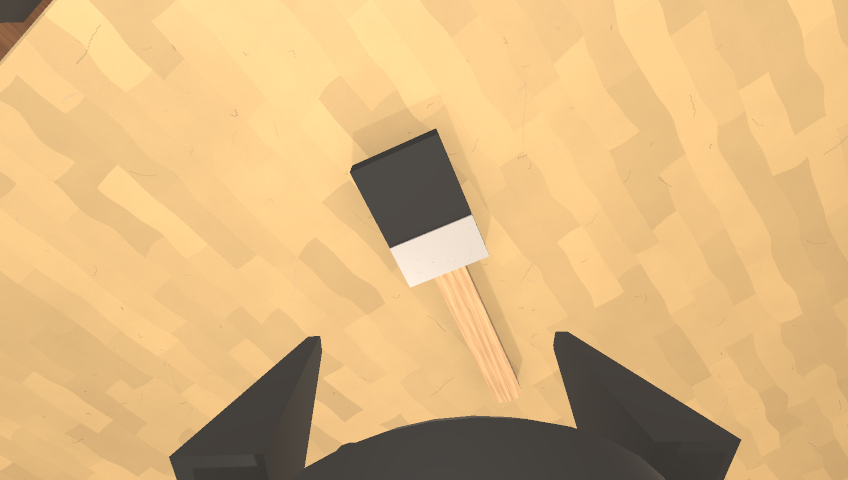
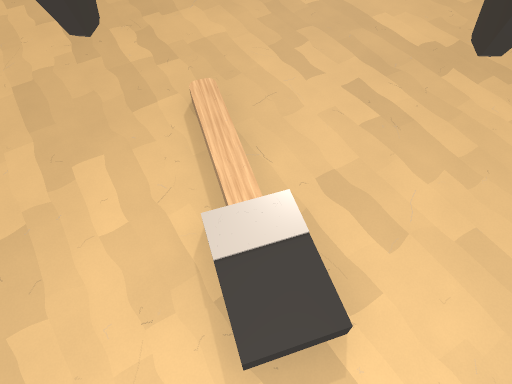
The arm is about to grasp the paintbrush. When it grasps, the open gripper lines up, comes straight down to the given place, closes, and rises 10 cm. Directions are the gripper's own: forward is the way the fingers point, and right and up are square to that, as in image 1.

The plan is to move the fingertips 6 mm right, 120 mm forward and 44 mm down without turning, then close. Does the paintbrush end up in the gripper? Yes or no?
Yes

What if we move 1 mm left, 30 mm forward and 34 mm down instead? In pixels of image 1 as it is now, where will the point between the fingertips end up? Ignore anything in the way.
(427, 364)

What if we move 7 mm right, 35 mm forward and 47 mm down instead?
(446, 380)

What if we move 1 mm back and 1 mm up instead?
(439, 340)

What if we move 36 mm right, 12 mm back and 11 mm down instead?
(577, 400)

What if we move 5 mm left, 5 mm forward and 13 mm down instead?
(418, 365)

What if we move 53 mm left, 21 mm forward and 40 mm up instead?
(240, 177)

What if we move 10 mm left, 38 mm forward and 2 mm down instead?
(401, 278)

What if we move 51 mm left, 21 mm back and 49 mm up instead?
(170, 201)
